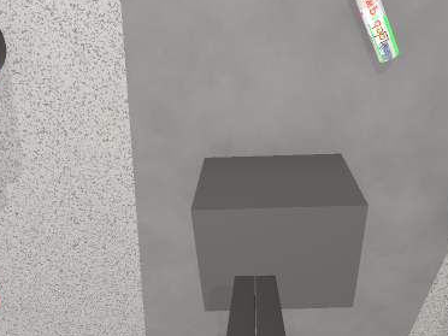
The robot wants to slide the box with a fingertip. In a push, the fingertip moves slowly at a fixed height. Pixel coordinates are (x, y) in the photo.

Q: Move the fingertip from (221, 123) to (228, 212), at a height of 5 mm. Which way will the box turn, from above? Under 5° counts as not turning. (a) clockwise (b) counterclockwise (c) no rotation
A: b
